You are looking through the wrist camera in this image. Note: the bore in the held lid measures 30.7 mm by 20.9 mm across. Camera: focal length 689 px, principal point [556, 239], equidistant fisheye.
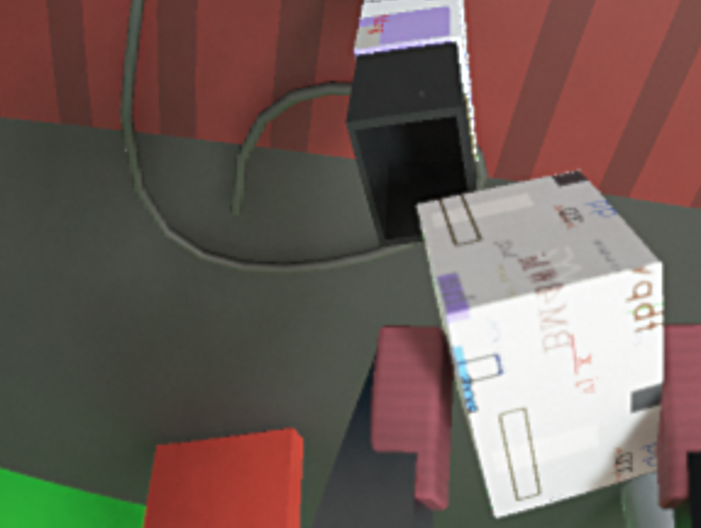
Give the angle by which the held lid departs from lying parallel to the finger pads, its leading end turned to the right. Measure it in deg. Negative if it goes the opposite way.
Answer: -17
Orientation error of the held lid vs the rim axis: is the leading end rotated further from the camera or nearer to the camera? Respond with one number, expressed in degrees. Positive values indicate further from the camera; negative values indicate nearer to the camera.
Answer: +17
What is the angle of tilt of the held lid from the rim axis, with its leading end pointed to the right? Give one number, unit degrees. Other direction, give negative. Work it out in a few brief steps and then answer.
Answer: Leading end at [513, 285]
20 mm back along its center line: [549, 360]
If it were straight, that would be at [529, 392]
The difference has a component of 19.9 px to the right
At about 7.37 px/mm, that's 19.9 / 7.37 = 2.7 mm
Its back end leans asin(2.7 / 20) = 8° that way, so its leading end points to the left
Final answer: -8
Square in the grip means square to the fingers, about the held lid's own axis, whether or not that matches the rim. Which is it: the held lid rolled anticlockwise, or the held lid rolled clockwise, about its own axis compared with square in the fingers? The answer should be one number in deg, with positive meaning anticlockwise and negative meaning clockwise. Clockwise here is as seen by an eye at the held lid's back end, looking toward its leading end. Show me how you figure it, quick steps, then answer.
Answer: Across its leading end, its midline runs from [437, 303] to [587, 267]
Square in the fingers, that would run from [436, 297] to [587, 273]
So it's rolled about 5° anticlockwise
Final answer: +5
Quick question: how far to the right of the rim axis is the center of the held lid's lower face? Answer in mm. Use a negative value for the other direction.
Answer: +14.8
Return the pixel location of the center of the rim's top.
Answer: [417, 182]
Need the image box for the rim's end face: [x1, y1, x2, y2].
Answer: [345, 106, 481, 247]
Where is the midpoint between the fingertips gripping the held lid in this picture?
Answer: [552, 341]
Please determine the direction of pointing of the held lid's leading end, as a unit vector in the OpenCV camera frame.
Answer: [-0.29, -0.44, 0.85]
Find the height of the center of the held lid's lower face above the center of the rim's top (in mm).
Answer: 24.8
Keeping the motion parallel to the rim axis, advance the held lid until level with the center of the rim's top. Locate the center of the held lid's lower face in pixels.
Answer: [499, 184]
